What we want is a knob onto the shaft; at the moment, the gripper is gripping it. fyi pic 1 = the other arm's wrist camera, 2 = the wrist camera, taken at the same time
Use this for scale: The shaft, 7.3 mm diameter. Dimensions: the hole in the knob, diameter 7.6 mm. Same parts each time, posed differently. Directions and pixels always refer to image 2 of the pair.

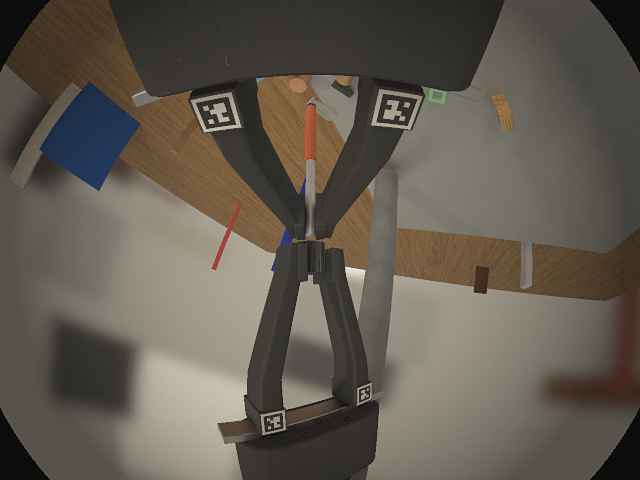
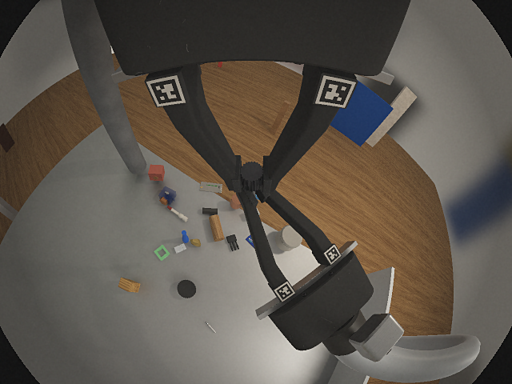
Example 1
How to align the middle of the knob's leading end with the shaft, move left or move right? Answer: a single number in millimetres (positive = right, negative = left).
0.0
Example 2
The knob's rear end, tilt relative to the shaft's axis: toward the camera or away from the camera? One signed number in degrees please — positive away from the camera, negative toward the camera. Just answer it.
0
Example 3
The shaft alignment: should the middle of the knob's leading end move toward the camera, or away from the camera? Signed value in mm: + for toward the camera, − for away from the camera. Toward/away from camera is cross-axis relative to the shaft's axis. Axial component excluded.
0.0
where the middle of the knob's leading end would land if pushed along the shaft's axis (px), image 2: x=252, y=184

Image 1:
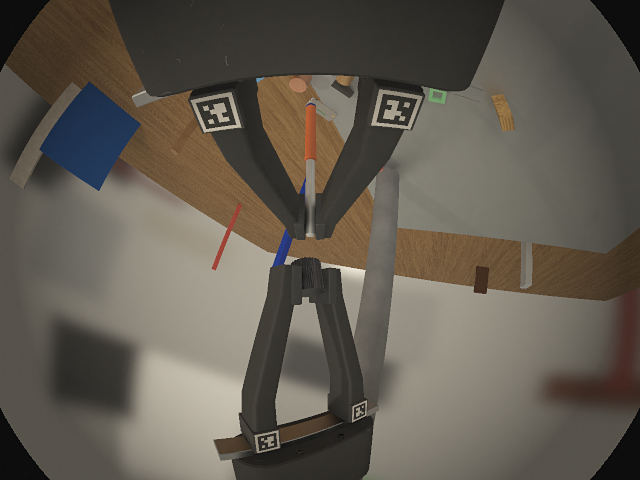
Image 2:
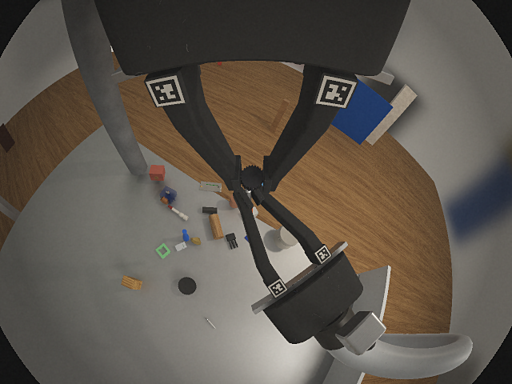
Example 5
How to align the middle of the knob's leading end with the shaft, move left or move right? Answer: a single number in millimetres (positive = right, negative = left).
-4.1
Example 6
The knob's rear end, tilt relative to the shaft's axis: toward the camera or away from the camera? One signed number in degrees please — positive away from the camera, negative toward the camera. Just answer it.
-16
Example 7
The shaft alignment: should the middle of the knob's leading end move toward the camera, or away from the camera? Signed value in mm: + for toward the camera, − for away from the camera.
-0.5
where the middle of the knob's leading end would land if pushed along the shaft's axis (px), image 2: x=251, y=189

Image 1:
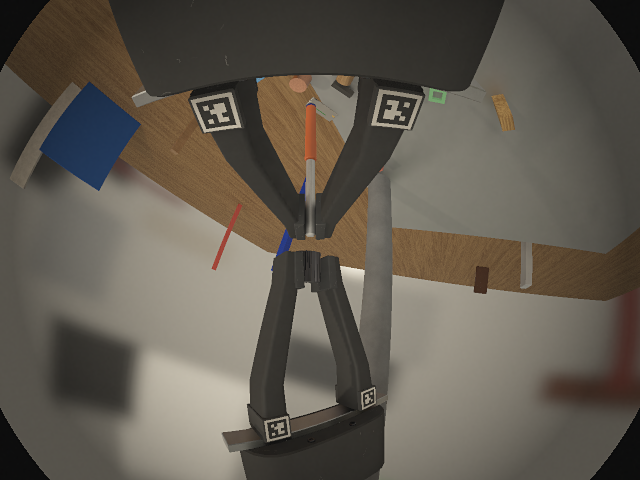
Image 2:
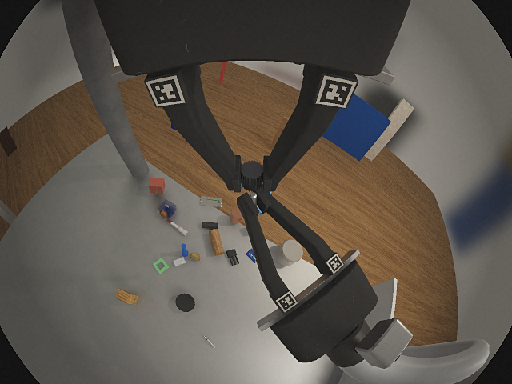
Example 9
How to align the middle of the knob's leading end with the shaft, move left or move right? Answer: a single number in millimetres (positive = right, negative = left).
1.1
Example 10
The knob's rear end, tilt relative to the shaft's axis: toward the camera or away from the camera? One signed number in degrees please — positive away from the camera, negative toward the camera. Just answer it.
1
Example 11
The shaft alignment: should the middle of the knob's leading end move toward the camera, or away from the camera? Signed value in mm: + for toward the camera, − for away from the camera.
7.2
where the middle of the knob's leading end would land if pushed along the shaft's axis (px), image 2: x=251, y=188

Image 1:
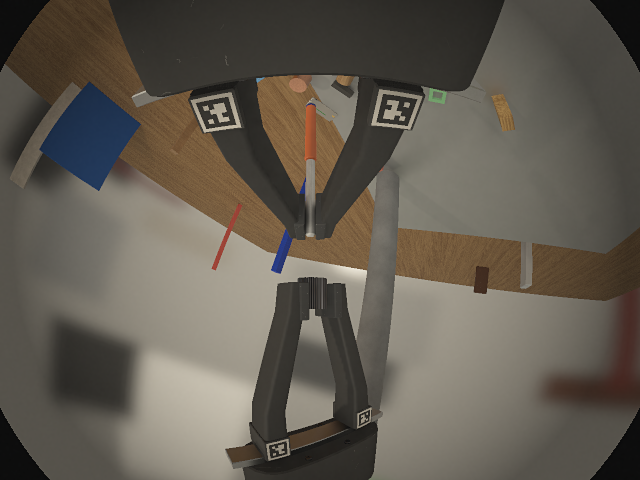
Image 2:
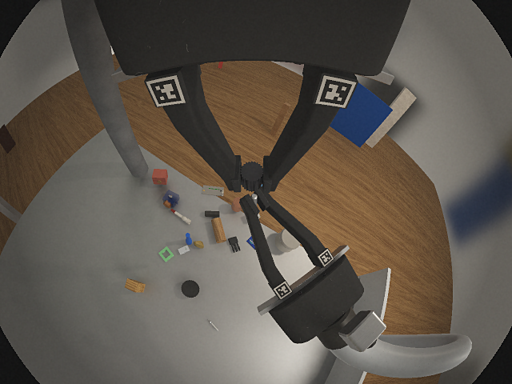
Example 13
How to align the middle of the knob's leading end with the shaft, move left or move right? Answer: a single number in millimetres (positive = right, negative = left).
2.3
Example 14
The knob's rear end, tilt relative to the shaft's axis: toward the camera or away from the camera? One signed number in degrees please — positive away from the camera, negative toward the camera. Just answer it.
0
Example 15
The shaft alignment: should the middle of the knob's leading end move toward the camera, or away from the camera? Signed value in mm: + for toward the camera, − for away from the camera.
1.7
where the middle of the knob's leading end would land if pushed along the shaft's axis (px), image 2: x=251, y=194

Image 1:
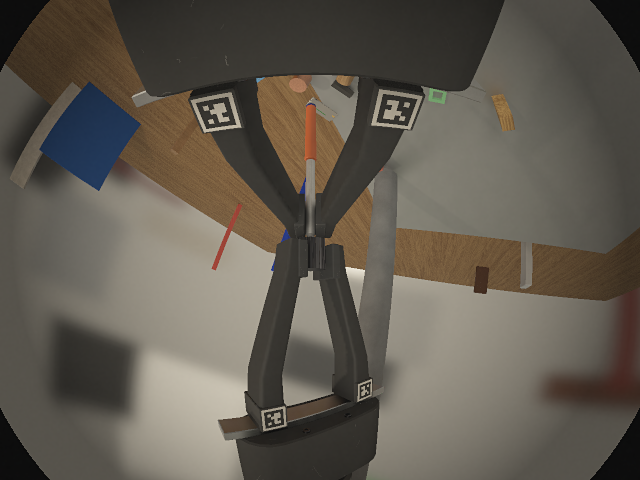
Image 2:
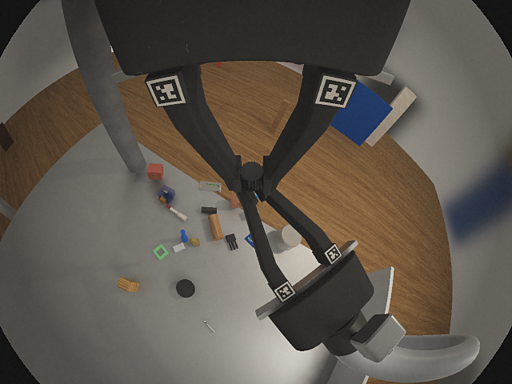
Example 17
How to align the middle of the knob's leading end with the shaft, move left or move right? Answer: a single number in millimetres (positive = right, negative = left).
0.0
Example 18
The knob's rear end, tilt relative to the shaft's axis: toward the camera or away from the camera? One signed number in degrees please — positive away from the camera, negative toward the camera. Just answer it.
0
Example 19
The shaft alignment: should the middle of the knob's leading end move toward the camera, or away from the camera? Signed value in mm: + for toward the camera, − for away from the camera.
-0.1
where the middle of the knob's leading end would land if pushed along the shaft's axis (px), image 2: x=251, y=183

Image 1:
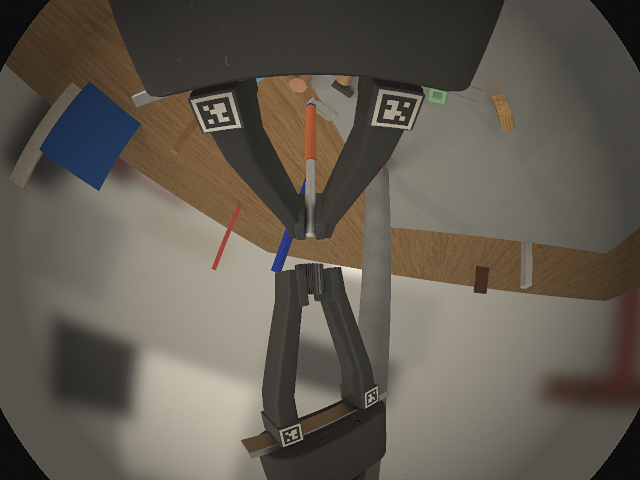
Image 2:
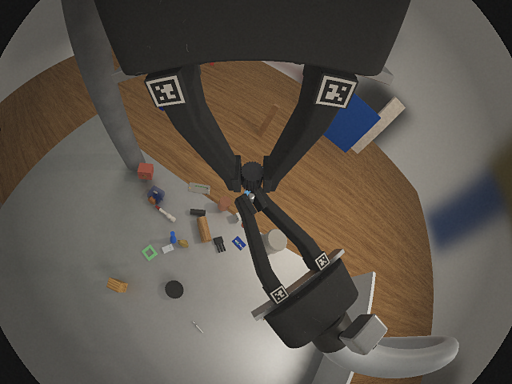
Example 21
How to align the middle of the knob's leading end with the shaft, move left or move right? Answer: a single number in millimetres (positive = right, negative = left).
3.0
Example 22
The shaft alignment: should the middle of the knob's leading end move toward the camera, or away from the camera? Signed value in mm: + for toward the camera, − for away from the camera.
4.9
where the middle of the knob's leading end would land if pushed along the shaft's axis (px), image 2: x=249, y=190
